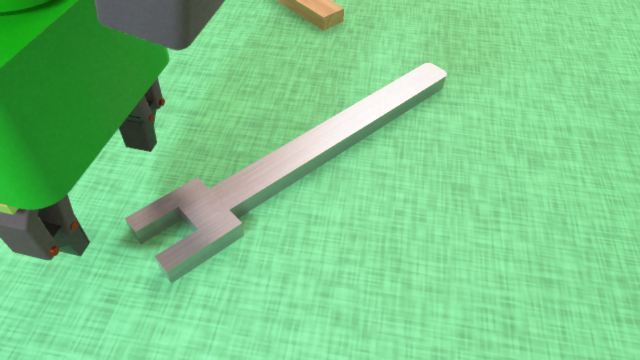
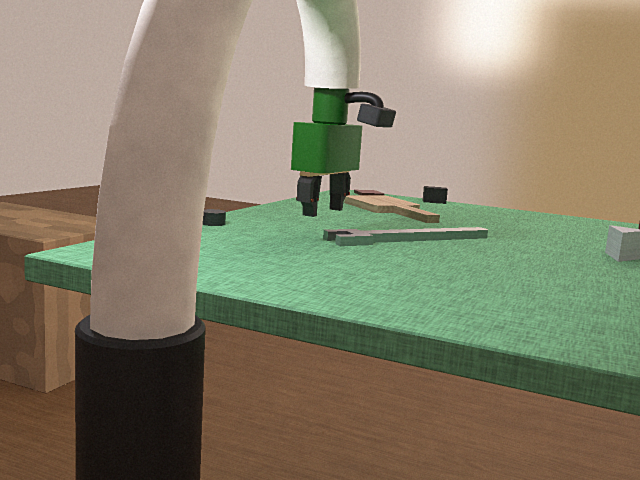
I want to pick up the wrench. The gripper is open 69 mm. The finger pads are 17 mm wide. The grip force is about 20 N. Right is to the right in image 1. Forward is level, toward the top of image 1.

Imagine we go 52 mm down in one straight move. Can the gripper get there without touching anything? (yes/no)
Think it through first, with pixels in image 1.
Path of the gripper's tip: [109, 190] to [132, 242]
Height above the table: 37 mm to -15 mm
After 37 mm, a finger hits the table at [110, 279].
Answer: no
